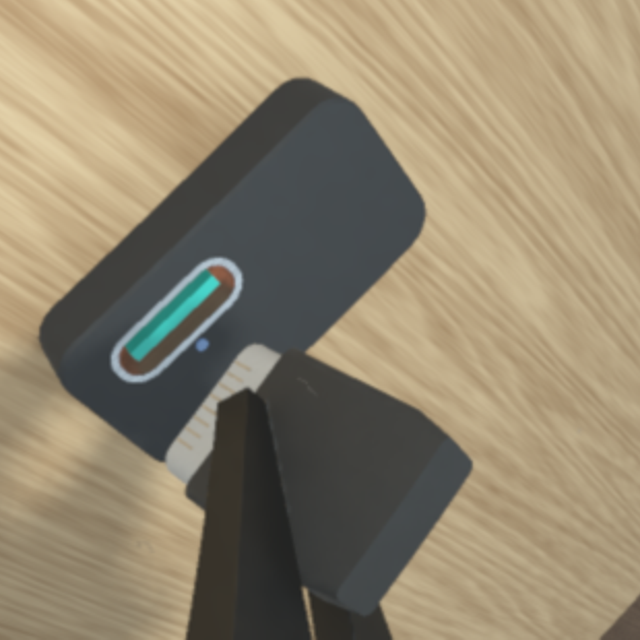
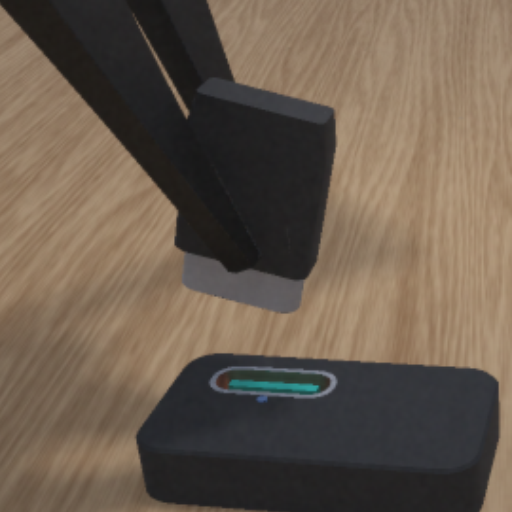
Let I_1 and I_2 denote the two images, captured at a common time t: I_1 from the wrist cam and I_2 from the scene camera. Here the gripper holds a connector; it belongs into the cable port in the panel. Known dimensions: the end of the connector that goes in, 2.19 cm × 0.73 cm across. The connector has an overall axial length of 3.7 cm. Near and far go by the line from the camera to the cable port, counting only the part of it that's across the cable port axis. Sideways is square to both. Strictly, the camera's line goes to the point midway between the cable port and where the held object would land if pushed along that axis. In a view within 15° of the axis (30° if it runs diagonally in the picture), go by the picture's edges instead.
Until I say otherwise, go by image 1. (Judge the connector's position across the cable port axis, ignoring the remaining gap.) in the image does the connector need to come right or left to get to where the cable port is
right
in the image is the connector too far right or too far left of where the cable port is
too far left
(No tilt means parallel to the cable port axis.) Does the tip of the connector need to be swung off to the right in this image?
Yes.
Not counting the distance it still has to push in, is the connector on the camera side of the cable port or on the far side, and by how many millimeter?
On the far side, 1.7 mm.
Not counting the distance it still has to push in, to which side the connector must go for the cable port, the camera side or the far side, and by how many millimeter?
To the camera side, 1.7 mm.
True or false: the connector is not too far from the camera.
False
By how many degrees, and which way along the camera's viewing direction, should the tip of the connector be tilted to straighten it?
2° toward the camera
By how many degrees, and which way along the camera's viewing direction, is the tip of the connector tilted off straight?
2° away from the camera
